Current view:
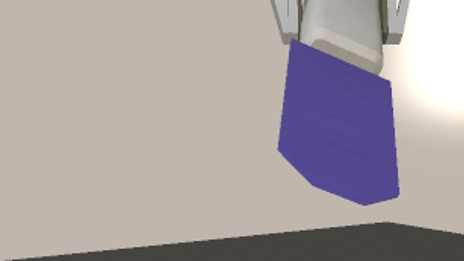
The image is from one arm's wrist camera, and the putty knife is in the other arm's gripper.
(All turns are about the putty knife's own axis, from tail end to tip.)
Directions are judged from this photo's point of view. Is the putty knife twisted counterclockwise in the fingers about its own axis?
no
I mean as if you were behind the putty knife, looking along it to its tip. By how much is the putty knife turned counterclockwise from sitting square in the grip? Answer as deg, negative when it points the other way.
+23
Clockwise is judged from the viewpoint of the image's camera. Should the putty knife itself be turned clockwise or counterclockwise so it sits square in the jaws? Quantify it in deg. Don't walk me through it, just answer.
23 degrees counterclockwise
